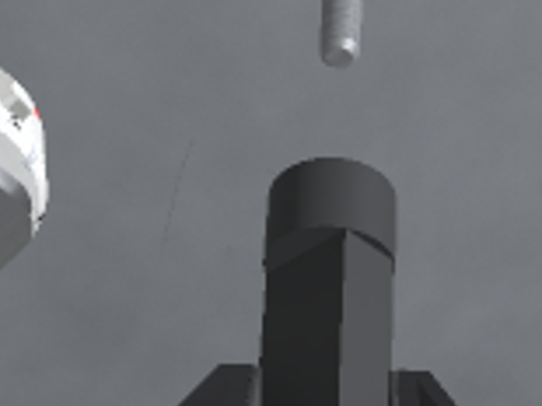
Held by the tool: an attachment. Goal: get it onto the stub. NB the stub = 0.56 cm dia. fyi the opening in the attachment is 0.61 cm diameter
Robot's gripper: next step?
It's lined up and straight, so push it straight on.

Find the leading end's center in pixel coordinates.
[332, 199]

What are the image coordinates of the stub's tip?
[339, 57]

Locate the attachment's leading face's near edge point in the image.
[334, 155]

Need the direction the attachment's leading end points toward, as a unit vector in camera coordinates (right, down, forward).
[0.05, -0.89, 0.45]

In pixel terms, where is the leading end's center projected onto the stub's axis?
[332, 199]

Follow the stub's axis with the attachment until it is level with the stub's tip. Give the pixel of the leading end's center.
[339, 57]
